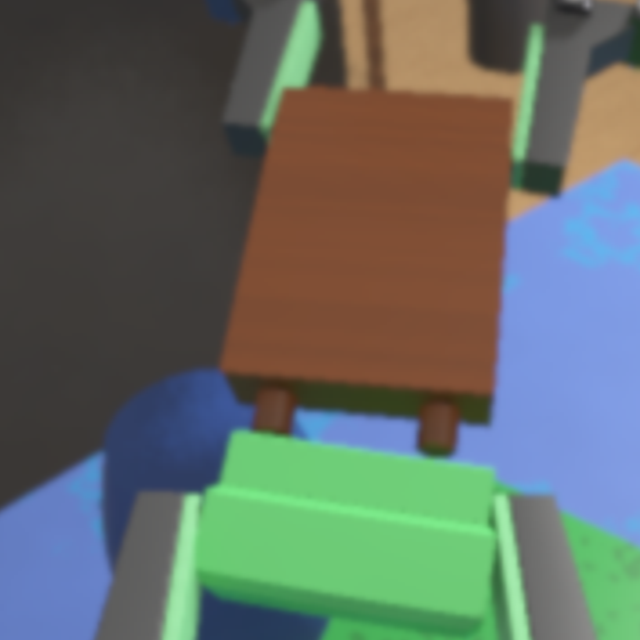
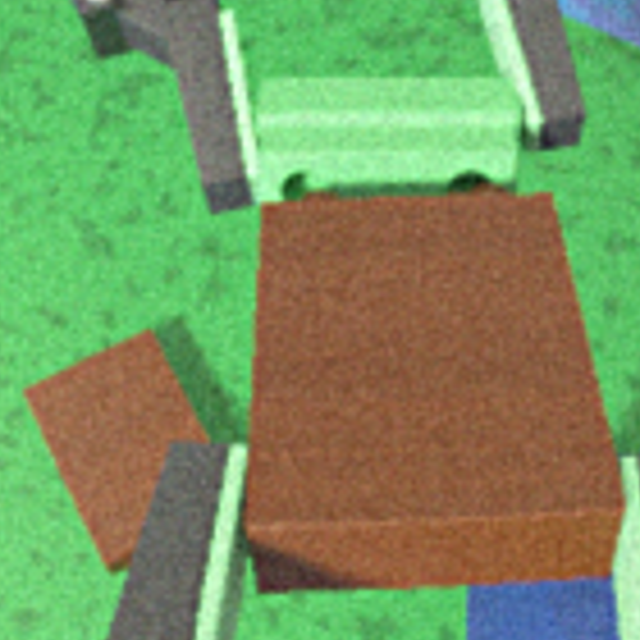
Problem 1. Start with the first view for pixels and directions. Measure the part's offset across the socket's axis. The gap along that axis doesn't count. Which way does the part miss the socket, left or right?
left

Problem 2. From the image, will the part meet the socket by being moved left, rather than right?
No

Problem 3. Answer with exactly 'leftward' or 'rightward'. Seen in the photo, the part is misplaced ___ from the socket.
leftward

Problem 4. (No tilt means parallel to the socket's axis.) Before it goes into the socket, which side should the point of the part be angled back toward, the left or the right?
It should be angled back toward the left.

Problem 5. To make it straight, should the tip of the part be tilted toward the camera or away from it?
The tip should be tilted 4° away from the camera.
